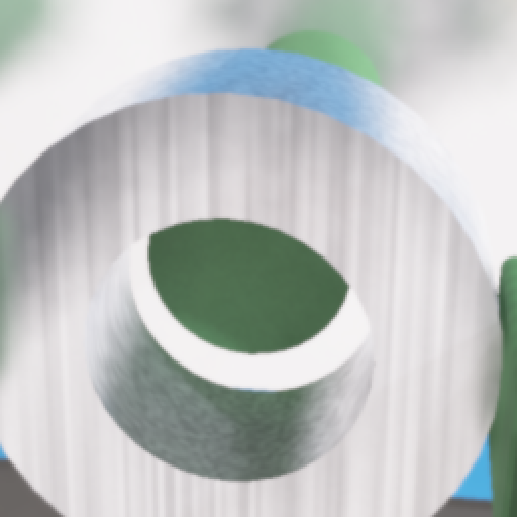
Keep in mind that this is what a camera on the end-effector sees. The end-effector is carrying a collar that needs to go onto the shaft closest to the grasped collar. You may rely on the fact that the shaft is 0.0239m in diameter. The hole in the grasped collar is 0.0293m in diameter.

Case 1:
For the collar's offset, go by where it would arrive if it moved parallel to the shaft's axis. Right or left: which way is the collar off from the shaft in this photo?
It's off to the right.
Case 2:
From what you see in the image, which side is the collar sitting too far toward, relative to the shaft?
The right
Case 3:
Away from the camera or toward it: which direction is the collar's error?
Away from the camera.
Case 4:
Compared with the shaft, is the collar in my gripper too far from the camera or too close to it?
It's too far from the camera.
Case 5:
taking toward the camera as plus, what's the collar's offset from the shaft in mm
-1.5 mm
